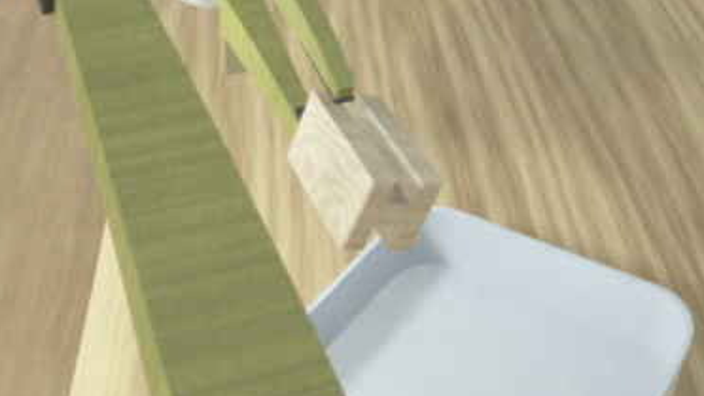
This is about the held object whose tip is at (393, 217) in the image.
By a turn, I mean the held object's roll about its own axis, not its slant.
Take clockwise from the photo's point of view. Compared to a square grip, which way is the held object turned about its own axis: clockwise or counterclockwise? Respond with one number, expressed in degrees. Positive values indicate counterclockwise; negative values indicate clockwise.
-18
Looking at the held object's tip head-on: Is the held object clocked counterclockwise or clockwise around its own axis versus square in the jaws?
Clockwise
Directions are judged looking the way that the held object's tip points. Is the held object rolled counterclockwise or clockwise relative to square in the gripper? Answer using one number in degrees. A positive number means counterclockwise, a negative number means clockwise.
18
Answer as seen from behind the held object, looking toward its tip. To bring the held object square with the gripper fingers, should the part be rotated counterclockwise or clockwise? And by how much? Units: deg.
18° clockwise
